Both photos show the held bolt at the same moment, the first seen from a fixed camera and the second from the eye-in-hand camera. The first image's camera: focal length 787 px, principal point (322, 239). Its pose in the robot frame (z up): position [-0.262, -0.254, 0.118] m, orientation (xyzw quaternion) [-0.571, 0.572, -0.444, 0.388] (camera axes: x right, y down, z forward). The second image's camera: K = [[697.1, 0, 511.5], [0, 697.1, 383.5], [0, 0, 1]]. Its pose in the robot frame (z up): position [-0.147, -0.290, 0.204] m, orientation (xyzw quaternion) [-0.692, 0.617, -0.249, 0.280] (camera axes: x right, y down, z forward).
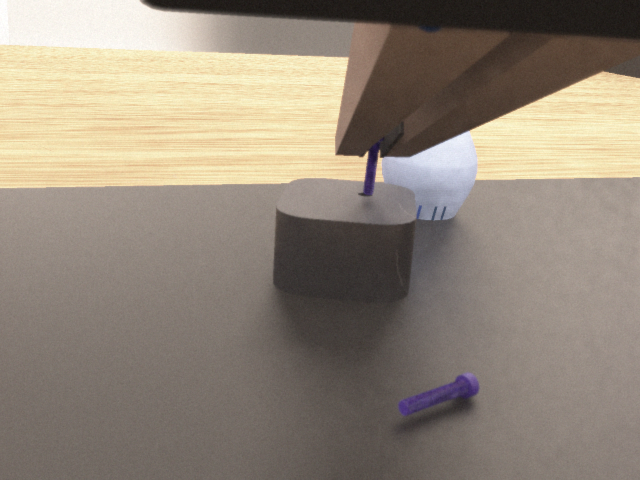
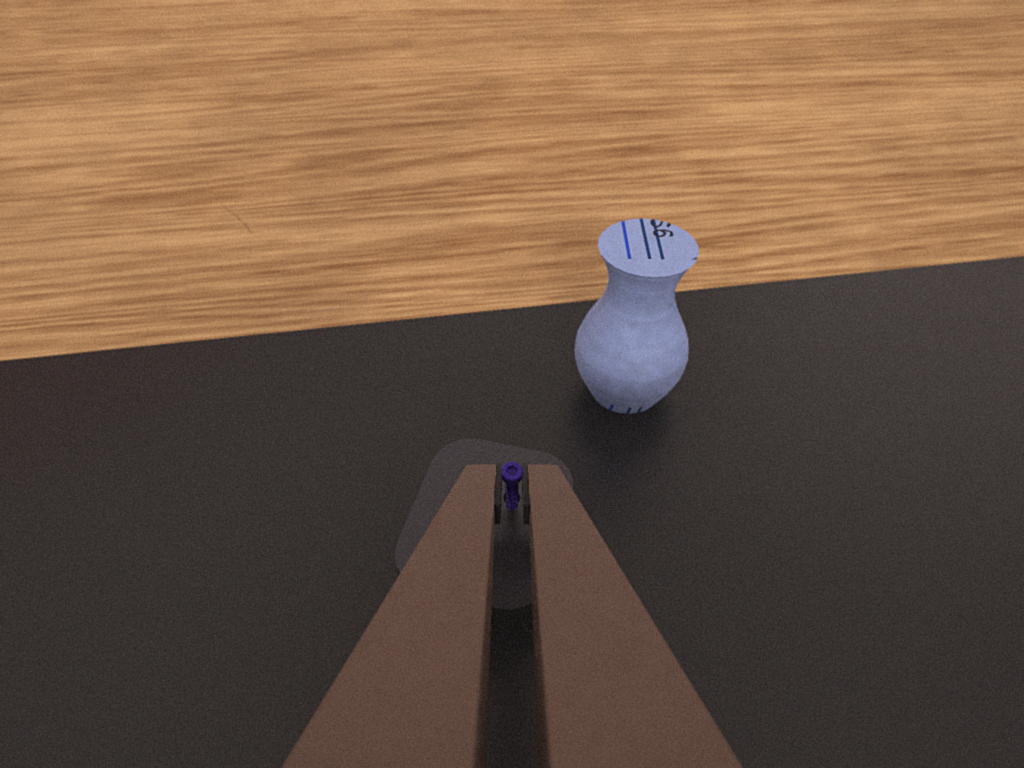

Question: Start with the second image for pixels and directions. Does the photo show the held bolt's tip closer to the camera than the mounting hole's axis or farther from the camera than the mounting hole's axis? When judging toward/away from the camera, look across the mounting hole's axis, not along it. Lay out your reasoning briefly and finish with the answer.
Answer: The second image: tip at (512, 504), mounting hole at (511, 497)
The first image: tip at (368, 192), mounting hole at (365, 194)
Let g be the gap along the axis, d the offset away from the second image's camera, and s the offset to the right in the second image
s ≈ 0.1 mm
In the second image it looks -1.6 mm out along the axis: 0.57 g + 0.82 d = -1.6
In the first image it looks 0.6 mm out along the axis: 0.97 g + 0.24 d + 0.06 s = 0.6
Solving: g = 1.3 mm, d = -2.9 mm
Final answer: closer

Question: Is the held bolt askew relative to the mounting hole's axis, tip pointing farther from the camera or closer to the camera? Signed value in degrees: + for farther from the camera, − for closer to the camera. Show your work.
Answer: Tip at (512, 504)
10 mm back along its center line: (512, 486)
If it were straight, that would be at (511, 479)
The difference has a component of 7.0 px closer to the camera
At about 3.61 px/mm, that's 7.0 / 3.61 = 1.9 mm
Its tail end leans asin(1.9 / 10) = 11° that way, so its tip points farther from the camera
Final answer: +11

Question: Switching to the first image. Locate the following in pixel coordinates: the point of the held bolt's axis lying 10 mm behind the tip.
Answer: (372, 159)

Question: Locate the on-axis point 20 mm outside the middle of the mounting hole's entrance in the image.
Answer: (371, 123)

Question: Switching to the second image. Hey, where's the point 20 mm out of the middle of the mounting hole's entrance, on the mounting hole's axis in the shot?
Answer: (511, 445)

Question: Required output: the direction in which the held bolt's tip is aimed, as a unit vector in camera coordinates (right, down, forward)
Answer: [0.00, 0.54, 0.84]

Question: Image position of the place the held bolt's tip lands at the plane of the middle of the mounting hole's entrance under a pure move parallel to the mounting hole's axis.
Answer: (512, 507)

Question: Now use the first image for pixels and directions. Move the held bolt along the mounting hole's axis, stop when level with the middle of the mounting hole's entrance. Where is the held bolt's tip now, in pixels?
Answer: (367, 197)

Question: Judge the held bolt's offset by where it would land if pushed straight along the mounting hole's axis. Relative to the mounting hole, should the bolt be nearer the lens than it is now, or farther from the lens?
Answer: Farther

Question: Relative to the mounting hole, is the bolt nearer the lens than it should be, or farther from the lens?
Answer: Nearer

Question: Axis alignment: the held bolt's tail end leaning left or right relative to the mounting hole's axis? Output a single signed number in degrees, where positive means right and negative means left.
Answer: +3

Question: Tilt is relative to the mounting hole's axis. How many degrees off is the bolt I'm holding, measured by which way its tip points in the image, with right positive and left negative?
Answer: -3°
